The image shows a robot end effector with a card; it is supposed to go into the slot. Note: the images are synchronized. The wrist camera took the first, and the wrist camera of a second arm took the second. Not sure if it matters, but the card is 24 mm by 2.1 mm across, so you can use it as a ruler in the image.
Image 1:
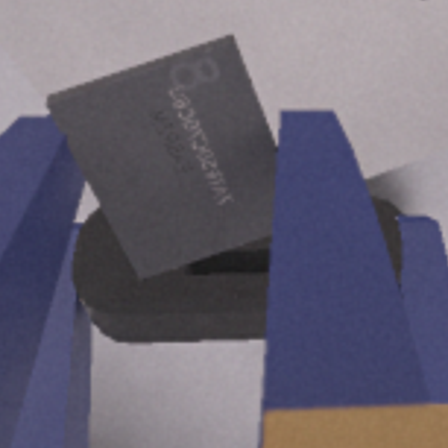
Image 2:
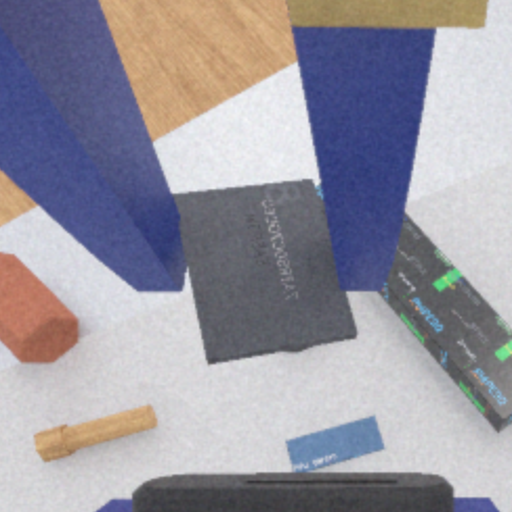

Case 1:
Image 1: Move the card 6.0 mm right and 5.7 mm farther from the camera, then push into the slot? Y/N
No. Tilt the card's rear end 12° right and 24° closer to the camera, pivoting on its leading end. Twist it 12° clockwise, as seen from its rear end. Then make that move, and slide it straight in.

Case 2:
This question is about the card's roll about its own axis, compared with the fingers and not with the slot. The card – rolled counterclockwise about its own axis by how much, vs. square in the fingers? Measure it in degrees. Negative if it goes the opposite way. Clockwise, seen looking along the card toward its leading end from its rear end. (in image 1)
9
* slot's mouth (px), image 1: (265, 261)
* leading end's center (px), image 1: (223, 246)
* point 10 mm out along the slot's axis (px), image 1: (263, 236)
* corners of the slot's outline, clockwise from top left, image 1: (186, 251), (344, 247), (344, 271), (184, 275)
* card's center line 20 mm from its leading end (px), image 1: (173, 140)
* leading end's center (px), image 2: (284, 349)
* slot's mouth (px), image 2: (321, 481)
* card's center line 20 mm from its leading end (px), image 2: (258, 245)
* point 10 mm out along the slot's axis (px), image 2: (321, 423)
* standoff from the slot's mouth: 22.4 mm
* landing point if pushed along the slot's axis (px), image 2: (285, 488)
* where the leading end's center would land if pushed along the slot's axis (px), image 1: (233, 302)

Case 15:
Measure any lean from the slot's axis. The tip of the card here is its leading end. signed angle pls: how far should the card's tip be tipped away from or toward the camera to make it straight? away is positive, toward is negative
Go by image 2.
+24°

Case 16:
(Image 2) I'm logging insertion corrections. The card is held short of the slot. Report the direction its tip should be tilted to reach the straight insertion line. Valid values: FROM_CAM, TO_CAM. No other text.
FROM_CAM

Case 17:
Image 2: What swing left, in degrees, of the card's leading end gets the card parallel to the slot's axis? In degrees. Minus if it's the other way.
13

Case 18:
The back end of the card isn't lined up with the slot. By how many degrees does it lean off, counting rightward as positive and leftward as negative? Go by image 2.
-13°
